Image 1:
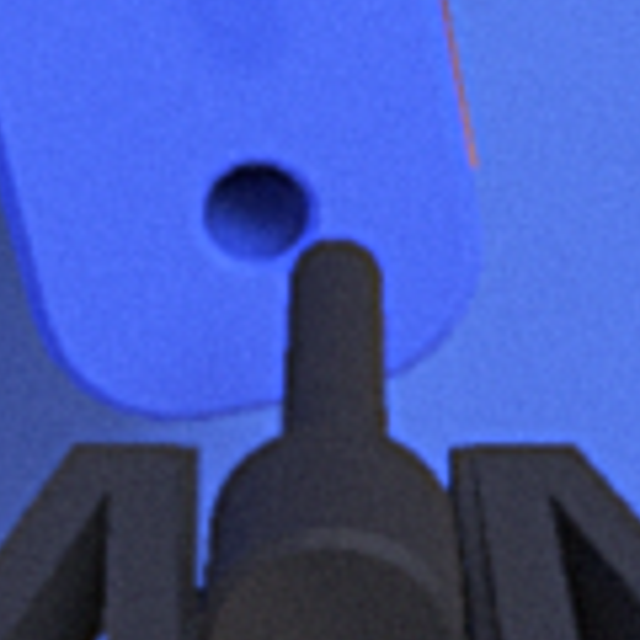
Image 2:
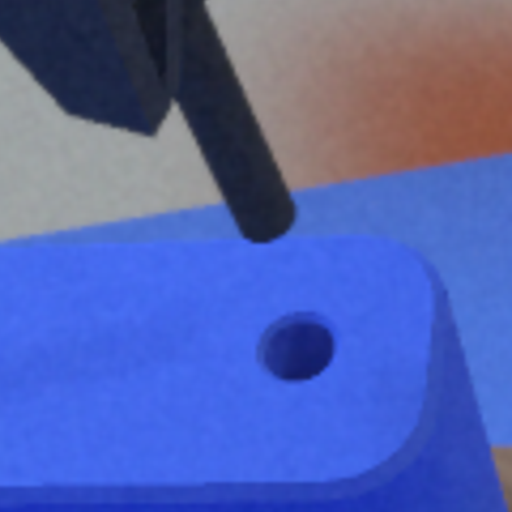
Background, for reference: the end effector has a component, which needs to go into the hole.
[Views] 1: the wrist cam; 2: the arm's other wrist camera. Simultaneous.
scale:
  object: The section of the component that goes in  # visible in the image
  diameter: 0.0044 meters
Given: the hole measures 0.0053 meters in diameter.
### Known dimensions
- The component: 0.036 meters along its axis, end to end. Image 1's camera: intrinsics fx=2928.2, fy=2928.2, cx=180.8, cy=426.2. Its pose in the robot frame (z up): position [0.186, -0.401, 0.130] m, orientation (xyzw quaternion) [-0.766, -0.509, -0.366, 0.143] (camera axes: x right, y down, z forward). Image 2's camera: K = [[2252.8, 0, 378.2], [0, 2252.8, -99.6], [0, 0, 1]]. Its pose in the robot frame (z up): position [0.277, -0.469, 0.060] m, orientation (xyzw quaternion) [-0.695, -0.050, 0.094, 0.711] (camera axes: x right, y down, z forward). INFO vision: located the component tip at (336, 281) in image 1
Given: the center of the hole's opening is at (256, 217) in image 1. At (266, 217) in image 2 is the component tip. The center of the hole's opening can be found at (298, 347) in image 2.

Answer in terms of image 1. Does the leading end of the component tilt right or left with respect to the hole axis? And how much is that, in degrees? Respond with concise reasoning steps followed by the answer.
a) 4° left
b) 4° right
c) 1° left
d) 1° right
Leading end at (336, 281)
30 mm back along its center line: (331, 578)
If it were straight, that would be at (389, 596)
The difference has a component of 54.8 px left
At about 27.94 px/mm, that's 54.8 / 27.94 = 2.0 mm
Its tail end leans asin(2.0 / 30) = 4° that way, so its leading end points right
So: b

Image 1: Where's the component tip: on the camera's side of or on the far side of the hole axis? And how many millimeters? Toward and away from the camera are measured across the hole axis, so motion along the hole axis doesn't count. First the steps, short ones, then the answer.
Image 1: leading end at (336, 281), hole at (256, 217)
Image 2: leading end at (266, 217), hole at (298, 347)
Let g be the gap along the axis, d the offset away from image 1's camera, and s the offset to the right in image 1
s ≈ 3.3 mm
In image 1 it looks 3.3 mm out along the axis: 0.36 g + 0.93 d - 0.03 s = 3.3
In image 2 it looks 9.2 mm out along the axis: 0.61 g - 0.37 d + 0.7 s = 9.2
Solving: g = 10.9 mm, d = -0.6 mm
So: camera's side, 0.6 mm
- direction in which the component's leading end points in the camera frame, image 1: [0.05, -0.40, 0.92]
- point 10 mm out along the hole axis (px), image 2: (267, 263)
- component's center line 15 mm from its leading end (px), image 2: (206, 87)
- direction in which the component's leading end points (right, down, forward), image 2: [0.23, 0.67, 0.71]
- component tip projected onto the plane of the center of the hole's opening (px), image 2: (299, 309)
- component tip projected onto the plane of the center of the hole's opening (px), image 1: (321, 196)

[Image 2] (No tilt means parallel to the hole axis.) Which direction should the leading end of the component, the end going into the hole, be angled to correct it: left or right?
left
